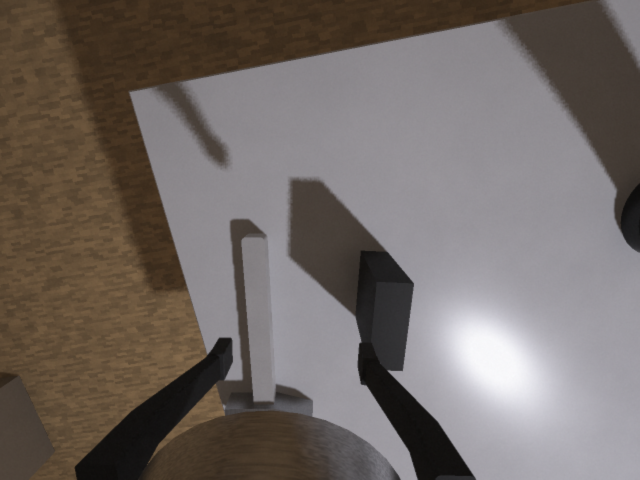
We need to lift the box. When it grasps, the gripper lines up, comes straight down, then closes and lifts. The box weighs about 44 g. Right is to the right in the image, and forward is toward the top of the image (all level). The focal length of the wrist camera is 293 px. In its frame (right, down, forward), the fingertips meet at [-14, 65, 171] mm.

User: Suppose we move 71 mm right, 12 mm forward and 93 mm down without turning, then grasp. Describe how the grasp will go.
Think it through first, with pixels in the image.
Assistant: Open fingertips: [343, 275] and [425, 278]
Their height above the table: 44 mm
Way in: clear.
The fingers overlap it by 43 mm from their tips.
Width at the pads: 27 mm
Once gripped, the pads press on it head-on.
Weight: about 44 g
Center of mass: [379, 303], 26 mm horizontally from the middle of where it's gripped
The pads can hold that.
Answer: It's held firmly, and lifts cleanly.

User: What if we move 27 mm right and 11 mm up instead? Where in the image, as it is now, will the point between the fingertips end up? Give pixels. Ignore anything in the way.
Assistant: [344, 364]

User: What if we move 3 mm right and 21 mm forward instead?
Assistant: [300, 319]

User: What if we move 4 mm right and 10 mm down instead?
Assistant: [303, 342]

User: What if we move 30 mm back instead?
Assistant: [296, 396]
